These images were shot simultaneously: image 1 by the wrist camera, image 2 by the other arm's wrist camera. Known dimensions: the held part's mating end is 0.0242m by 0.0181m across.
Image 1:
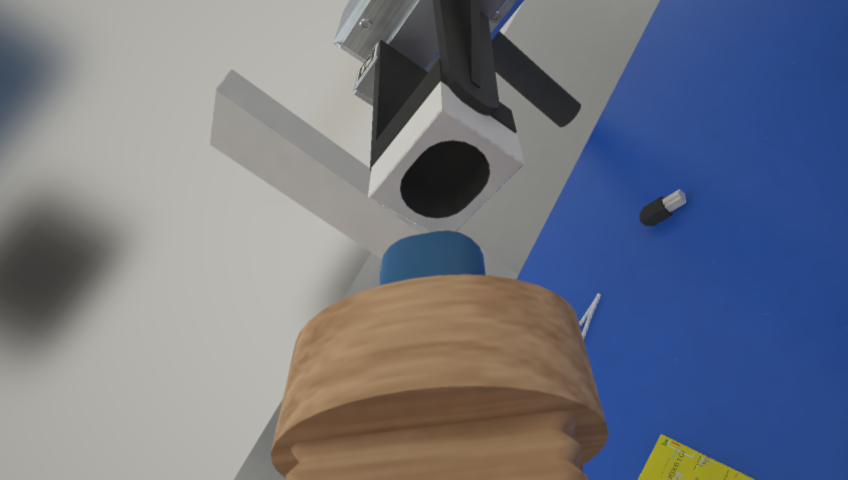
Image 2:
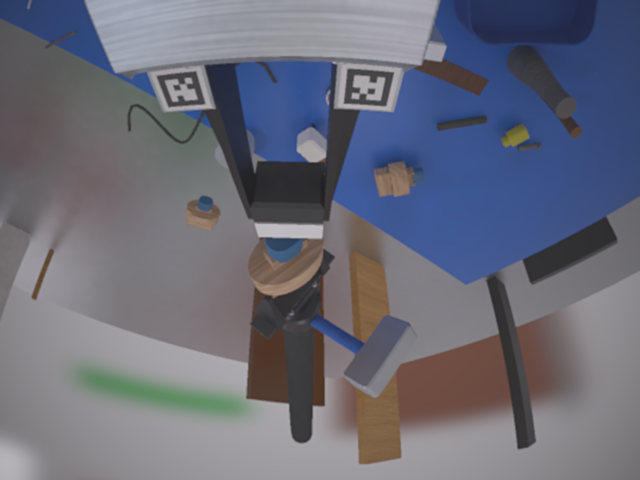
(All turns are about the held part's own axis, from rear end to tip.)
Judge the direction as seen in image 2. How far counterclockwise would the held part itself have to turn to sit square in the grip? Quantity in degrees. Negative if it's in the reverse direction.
13

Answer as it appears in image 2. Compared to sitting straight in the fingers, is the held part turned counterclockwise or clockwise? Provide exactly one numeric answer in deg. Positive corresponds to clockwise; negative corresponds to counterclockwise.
13
